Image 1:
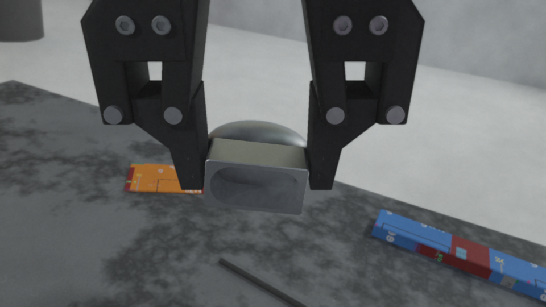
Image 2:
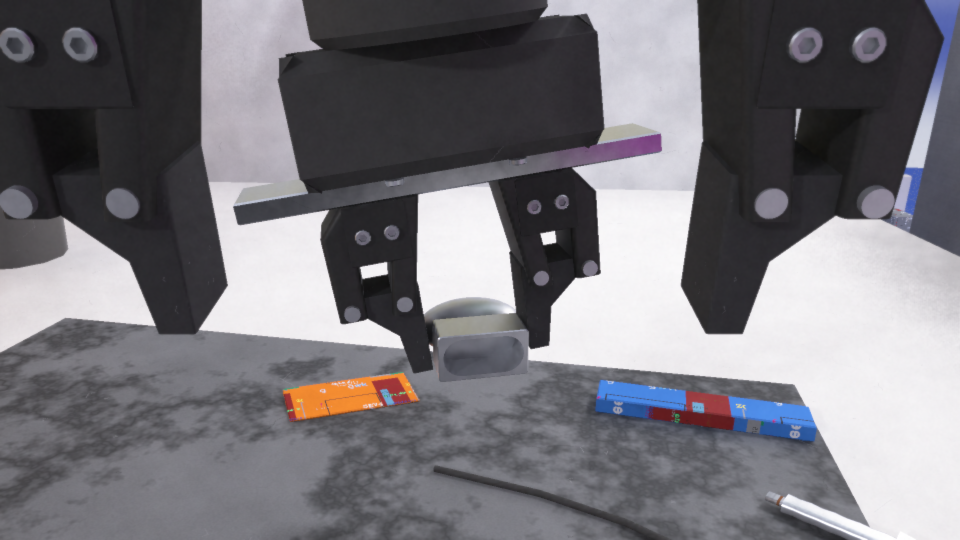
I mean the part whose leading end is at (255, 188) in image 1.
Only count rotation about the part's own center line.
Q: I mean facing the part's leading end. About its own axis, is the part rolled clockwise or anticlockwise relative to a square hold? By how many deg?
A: 7° clockwise

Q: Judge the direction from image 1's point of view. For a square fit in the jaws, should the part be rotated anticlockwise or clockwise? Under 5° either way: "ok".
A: anticlockwise

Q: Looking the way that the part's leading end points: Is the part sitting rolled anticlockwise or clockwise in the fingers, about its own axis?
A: anticlockwise

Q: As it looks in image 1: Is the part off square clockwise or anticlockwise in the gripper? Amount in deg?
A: 7° clockwise

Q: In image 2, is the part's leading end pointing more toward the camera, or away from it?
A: toward
